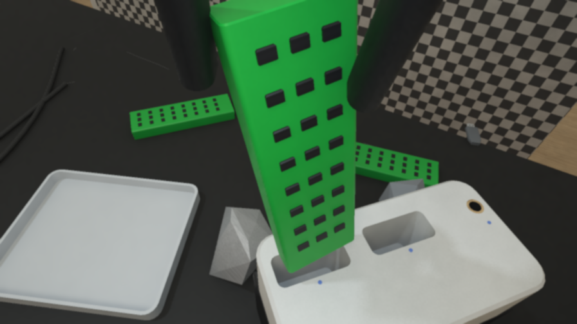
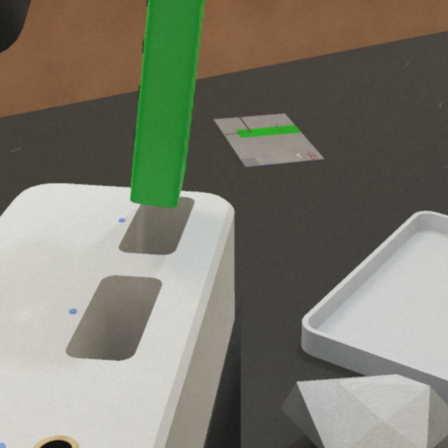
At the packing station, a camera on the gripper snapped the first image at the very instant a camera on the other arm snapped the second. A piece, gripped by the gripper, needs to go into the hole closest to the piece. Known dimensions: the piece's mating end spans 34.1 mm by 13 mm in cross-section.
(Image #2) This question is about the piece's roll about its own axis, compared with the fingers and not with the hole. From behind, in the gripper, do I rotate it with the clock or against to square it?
with

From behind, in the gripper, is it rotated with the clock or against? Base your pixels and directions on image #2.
against

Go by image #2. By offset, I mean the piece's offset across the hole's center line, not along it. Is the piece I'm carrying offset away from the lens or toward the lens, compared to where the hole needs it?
It's offset toward the lens.

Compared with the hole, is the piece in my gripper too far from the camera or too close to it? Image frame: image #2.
It's too close to the camera.

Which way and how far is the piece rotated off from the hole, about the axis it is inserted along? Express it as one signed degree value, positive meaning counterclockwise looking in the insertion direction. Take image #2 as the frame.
+6°

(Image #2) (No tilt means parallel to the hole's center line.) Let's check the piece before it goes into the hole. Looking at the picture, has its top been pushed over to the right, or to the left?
Right

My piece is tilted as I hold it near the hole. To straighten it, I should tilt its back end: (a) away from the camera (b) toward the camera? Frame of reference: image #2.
b
